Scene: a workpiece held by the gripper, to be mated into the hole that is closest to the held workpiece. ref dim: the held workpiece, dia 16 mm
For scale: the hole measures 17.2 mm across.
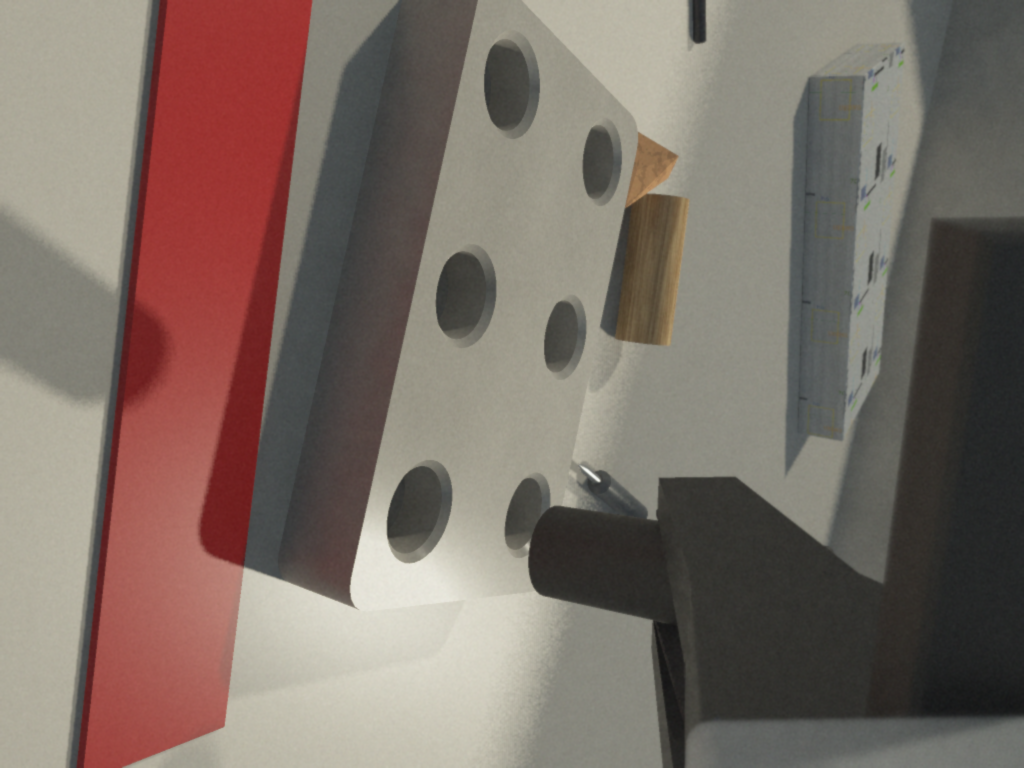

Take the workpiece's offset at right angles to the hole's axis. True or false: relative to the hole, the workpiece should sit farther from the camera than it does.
False
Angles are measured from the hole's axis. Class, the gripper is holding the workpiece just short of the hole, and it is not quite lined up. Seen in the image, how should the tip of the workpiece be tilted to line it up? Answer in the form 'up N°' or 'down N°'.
up 5°
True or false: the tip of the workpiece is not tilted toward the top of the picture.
True
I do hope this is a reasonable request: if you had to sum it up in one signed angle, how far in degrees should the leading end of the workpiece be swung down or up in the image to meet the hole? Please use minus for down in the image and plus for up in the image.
+5°
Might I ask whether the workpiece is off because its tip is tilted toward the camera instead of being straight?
No
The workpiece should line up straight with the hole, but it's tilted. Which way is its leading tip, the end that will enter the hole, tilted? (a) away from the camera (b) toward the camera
a
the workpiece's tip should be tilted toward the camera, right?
yes
